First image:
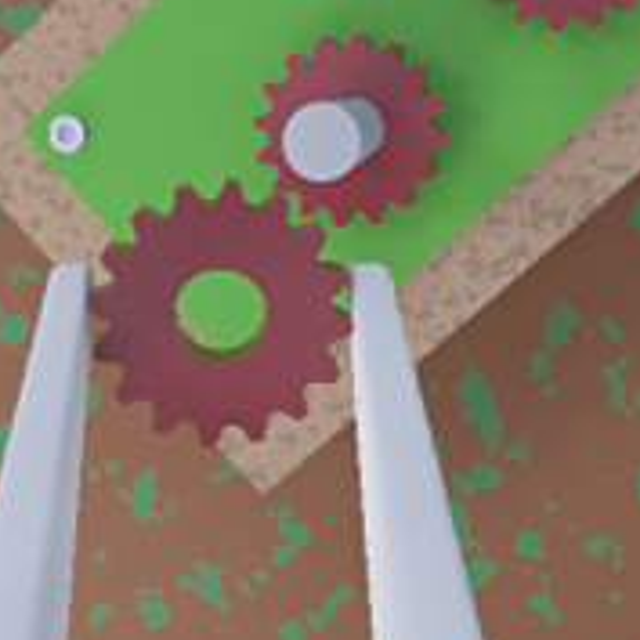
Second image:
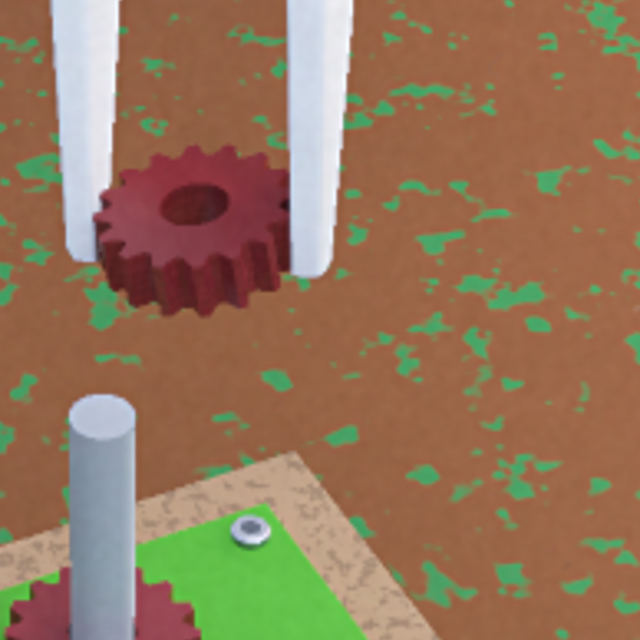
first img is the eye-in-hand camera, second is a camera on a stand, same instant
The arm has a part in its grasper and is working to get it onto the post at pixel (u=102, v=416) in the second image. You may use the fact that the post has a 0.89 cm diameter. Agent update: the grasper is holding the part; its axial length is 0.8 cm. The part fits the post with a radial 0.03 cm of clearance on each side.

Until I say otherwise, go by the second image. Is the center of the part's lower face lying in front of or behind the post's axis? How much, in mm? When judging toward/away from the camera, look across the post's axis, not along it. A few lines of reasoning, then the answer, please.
Leading end at (203, 254), post at (102, 416)
Gap along the axis ≈ 16.9 mm
Pushed straight on, it lands at (201, 351)
Its miss has a component of 67.7 px away from the viewer
Scale that way ≈ 4.92 px/mm
Offset = 67.7 / 4.92 = 13.8 mm
Final answer: behind, 13.8 mm
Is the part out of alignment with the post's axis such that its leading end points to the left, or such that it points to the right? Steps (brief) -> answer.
Leading end at (203, 254)
10 mm back along its center line: (192, 194)
If it were straight, that would be at (204, 195)
The difference has a component of 11.6 px to the left
At about 7.52 px/mm, that's 11.6 / 7.52 = 1.5 mm
Its rear end leans asin(1.5 / 10) = 9° that way, so its leading end points to the right
Final answer: right
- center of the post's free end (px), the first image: (321, 141)
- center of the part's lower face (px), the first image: (220, 305)
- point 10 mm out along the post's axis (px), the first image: (312, 145)
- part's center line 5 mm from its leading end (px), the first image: (220, 312)
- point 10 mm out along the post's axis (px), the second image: (102, 359)
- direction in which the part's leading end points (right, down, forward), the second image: [0.19, 0.86, 0.48]
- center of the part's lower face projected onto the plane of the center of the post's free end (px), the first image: (243, 285)
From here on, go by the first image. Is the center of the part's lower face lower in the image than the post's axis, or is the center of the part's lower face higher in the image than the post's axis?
lower
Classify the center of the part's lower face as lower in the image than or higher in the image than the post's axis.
lower
